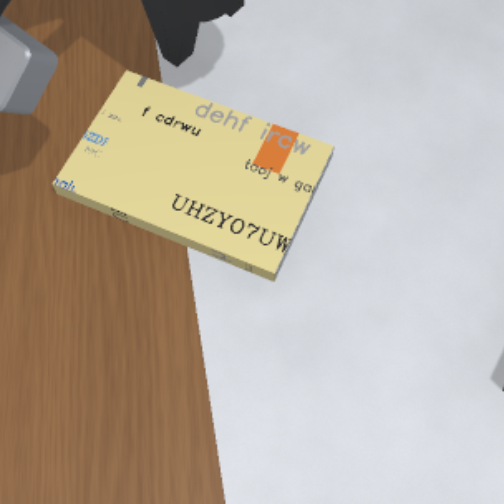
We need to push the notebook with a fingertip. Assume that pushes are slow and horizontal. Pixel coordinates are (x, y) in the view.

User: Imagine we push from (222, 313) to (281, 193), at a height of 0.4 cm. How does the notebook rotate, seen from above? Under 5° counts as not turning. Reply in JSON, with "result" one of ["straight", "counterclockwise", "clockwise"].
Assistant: {"result": "counterclockwise"}
